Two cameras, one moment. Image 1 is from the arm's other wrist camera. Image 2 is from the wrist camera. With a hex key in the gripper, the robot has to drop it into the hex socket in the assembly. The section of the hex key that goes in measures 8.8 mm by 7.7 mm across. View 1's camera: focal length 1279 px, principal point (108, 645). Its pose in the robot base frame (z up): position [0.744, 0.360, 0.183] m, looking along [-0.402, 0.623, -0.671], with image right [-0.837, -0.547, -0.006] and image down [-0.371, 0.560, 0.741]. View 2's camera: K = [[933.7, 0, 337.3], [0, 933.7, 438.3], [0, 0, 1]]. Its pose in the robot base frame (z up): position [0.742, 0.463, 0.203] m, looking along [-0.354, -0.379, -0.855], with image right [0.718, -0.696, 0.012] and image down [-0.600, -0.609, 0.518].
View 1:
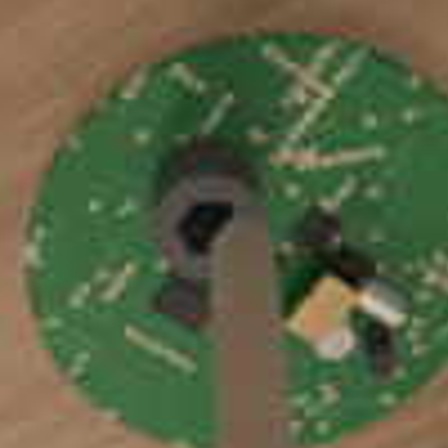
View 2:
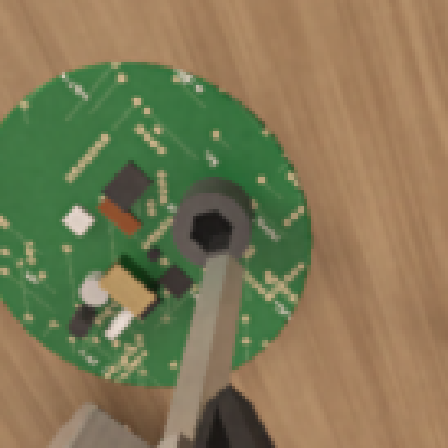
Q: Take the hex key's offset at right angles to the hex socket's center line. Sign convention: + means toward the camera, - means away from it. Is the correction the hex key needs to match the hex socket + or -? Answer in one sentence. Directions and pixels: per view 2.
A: The correction is +.

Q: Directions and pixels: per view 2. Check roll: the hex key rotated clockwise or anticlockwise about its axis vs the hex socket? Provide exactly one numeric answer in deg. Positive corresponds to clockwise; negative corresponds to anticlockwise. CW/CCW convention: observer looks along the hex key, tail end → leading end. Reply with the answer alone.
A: 0

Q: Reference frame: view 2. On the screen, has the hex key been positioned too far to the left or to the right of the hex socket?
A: It has been positioned too far to the right.

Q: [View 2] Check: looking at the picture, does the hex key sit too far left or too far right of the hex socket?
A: Too far right

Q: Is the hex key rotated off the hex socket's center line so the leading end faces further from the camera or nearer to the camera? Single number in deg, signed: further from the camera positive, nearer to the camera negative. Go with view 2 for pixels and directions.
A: 2

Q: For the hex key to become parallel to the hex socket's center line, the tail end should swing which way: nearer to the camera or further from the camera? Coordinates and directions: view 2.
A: Further

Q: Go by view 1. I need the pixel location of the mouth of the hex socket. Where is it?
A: (208, 228)

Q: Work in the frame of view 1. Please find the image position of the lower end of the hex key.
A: (242, 244)

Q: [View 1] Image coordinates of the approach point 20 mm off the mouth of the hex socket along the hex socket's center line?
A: (215, 306)

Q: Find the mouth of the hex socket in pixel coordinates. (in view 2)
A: (211, 231)

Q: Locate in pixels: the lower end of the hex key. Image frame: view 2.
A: (224, 273)

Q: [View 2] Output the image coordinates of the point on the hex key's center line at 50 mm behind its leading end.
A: (202, 383)

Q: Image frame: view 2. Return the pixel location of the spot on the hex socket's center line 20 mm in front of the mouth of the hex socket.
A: (200, 266)

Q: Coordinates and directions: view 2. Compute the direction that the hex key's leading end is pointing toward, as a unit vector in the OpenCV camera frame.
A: [-0.04, -0.49, 0.87]

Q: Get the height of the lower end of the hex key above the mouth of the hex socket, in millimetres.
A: 12 mm

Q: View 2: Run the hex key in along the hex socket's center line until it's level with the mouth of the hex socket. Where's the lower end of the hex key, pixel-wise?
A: (229, 252)

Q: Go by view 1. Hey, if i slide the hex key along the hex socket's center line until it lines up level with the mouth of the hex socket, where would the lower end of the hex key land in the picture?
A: (236, 200)
